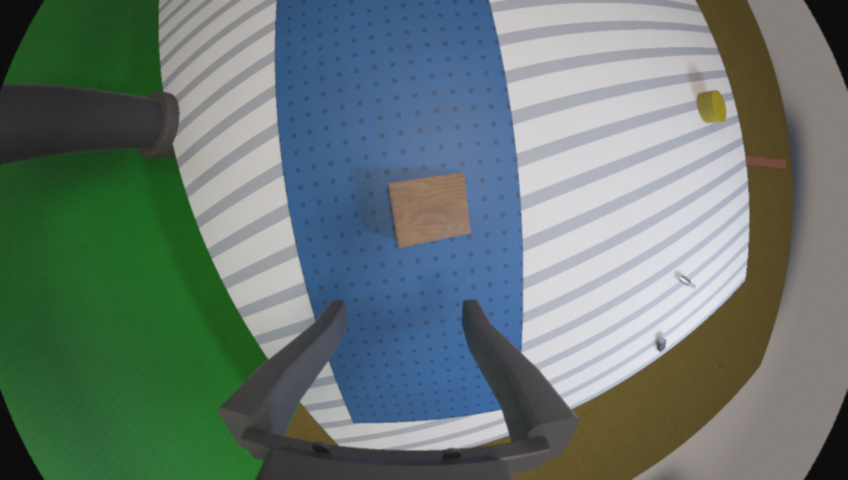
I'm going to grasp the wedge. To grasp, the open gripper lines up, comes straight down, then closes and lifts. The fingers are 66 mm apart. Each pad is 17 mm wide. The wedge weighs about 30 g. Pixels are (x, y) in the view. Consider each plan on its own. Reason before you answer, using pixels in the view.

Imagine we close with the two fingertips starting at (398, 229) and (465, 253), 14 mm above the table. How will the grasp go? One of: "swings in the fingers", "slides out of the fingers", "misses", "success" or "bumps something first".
Way in: a finger hits the wedge at (396, 234).
Answer: bumps something first

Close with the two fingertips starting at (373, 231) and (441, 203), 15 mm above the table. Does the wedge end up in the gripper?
Way in: clear.
The fingers overlap it by 7 mm from their tips.
They meet a corner or a slope.
That's too steep for friction to hold.
Answer: No
